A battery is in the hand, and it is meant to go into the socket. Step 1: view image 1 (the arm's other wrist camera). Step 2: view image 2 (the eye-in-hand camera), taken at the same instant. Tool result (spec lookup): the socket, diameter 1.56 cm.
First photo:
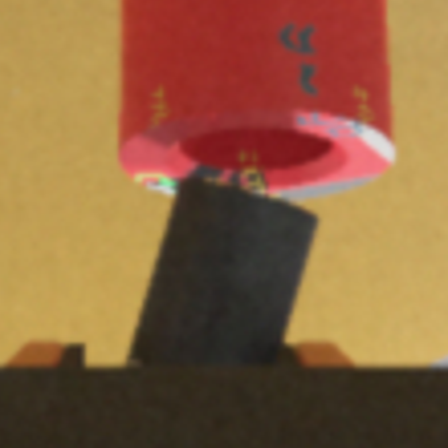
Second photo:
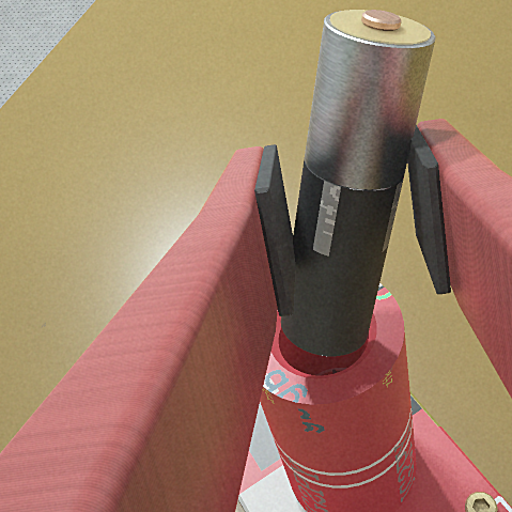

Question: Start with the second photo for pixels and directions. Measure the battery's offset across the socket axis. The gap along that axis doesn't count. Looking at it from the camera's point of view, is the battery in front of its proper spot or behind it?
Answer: front

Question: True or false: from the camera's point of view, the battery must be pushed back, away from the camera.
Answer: True

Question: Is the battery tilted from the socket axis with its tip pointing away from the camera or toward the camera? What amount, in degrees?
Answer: Toward, 10 degrees

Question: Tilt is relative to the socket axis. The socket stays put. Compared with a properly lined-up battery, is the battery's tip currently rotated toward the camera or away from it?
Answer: The tip is rotated 10° toward the camera.

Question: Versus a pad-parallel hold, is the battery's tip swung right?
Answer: No

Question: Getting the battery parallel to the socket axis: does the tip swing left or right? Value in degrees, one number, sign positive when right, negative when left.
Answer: 18
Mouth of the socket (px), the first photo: (256, 159)
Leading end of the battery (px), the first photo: (250, 196)
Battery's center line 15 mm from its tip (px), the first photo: (207, 342)
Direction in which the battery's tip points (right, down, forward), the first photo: [0.28, -0.96, 0.08]
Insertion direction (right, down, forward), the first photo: [0.00, -0.96, 0.29]
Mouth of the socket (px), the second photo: (322, 330)
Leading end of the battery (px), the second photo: (324, 326)
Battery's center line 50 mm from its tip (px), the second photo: (380, 25)
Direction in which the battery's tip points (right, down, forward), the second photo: [-0.13, 0.86, 0.50]
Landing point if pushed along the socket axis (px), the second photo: (328, 344)
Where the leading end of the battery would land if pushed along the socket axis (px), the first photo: (249, 150)
